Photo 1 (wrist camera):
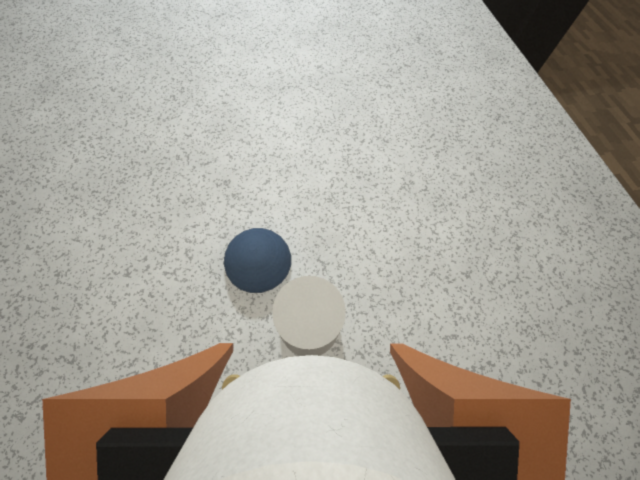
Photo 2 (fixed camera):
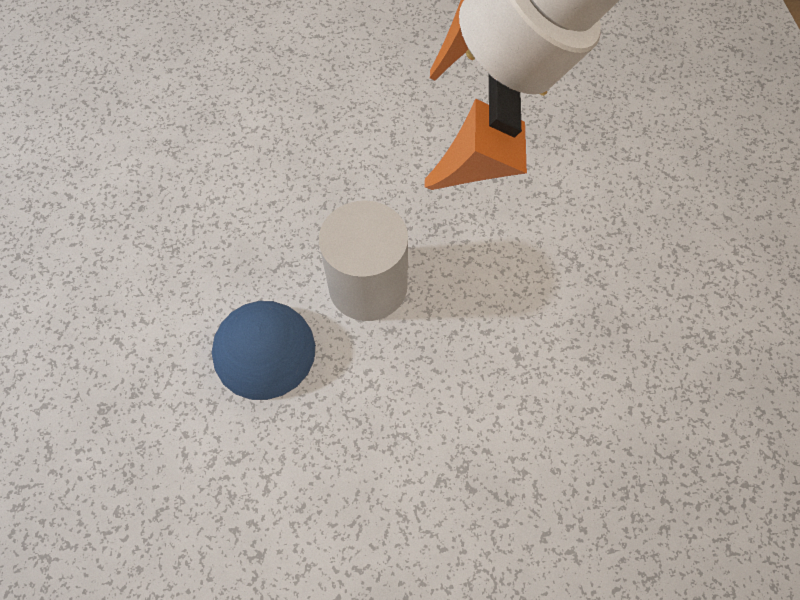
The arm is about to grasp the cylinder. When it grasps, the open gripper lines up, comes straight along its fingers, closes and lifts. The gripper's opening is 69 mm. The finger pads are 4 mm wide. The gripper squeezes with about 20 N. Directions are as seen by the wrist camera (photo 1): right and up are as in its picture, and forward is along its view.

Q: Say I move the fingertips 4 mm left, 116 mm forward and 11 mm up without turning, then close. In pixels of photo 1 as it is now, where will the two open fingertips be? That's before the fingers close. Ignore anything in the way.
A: (268, 284) and (352, 284)

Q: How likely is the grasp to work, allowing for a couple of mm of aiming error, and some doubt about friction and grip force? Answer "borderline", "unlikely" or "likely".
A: unlikely

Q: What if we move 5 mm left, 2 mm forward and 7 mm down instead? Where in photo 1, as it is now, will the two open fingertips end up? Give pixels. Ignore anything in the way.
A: (223, 360) and (377, 360)

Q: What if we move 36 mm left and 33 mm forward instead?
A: (185, 325) and (311, 326)
